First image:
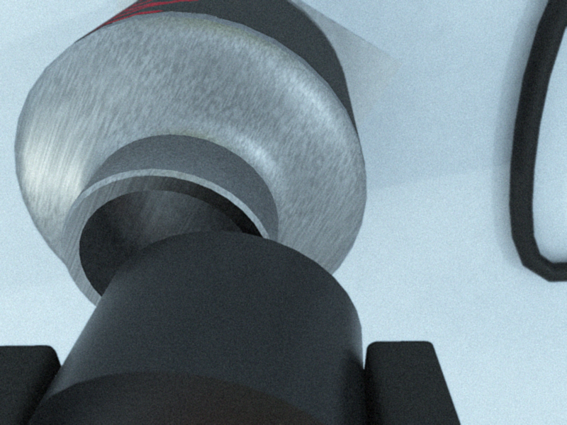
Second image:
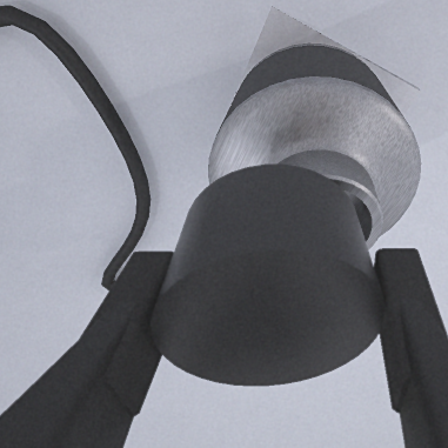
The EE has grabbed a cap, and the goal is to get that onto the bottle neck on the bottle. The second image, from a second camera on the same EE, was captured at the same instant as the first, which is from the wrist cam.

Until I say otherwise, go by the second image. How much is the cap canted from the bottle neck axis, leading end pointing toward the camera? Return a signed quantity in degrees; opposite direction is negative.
-0.3
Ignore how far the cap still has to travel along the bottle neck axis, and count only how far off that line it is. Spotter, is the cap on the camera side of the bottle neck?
Yes
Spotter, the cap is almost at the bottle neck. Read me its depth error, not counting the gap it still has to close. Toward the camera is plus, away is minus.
+6 mm
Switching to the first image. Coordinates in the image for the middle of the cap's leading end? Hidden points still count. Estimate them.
x=232, y=334
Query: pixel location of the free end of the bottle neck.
x=168, y=266
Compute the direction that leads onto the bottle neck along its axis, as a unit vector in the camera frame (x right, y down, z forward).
[0.03, -0.54, 0.84]
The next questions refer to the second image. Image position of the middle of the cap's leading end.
x=274, y=234
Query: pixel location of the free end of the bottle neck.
x=319, y=229
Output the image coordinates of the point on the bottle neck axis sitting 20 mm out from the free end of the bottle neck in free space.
x=325, y=302
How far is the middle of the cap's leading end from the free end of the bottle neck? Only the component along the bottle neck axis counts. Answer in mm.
7 mm
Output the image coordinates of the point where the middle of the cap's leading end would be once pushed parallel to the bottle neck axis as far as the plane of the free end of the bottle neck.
x=277, y=211
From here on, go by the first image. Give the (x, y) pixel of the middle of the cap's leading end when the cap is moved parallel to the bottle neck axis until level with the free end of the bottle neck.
x=238, y=298
